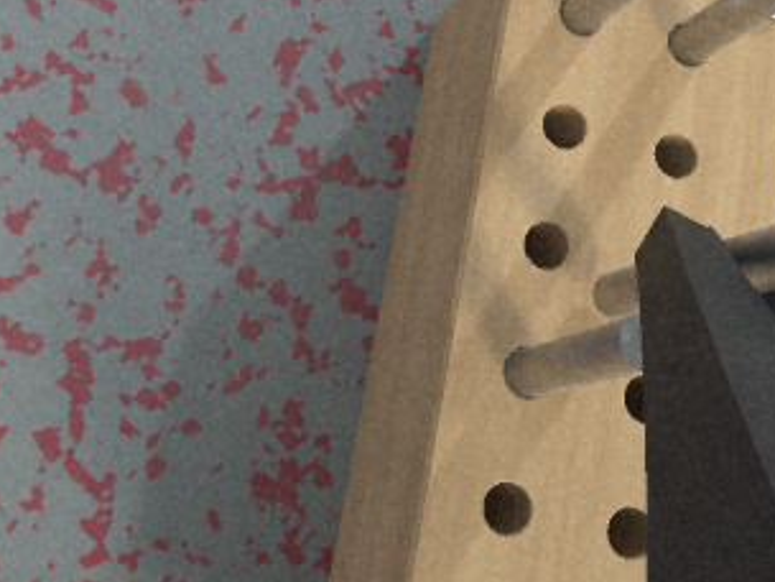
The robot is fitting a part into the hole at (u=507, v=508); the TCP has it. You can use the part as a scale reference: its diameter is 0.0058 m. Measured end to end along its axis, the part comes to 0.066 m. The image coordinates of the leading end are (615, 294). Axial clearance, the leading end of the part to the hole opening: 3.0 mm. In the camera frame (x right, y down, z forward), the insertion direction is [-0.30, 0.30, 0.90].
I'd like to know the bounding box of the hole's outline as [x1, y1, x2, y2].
[483, 481, 531, 535]
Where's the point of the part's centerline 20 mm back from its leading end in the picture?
(666, 282)
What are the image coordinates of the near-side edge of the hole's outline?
(483, 513)
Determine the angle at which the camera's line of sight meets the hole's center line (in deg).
19.1°
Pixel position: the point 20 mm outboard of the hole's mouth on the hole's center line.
(568, 507)
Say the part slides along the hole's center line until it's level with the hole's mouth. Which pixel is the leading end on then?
(605, 298)
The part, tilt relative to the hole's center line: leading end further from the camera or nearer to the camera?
Further
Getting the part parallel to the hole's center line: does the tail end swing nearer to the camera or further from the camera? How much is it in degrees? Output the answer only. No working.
Further, 7.2°
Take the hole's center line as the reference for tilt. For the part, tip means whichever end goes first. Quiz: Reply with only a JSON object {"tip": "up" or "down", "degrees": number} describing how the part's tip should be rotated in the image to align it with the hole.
{"tip": "down", "degrees": 2.9}
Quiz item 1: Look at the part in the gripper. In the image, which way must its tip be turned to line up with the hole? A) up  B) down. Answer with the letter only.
B
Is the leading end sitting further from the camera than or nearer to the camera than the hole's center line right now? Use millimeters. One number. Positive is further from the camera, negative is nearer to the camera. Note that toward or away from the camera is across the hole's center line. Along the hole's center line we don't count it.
18.3
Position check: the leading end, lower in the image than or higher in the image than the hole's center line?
Higher
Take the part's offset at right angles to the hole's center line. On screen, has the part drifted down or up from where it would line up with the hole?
Up
